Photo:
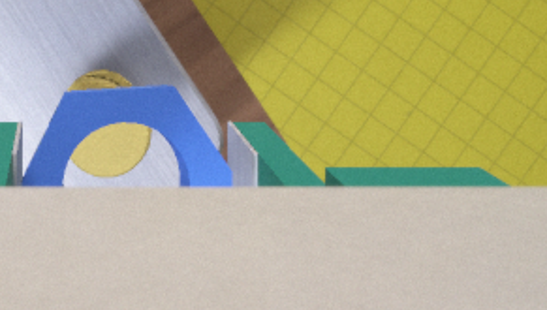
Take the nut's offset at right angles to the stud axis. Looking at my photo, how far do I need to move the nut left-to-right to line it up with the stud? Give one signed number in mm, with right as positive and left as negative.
-0.8 mm
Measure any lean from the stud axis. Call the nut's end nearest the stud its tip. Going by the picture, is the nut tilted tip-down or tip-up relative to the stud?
tip-down
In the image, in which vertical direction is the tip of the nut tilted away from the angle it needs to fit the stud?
Down
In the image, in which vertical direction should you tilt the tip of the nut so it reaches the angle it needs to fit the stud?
Up
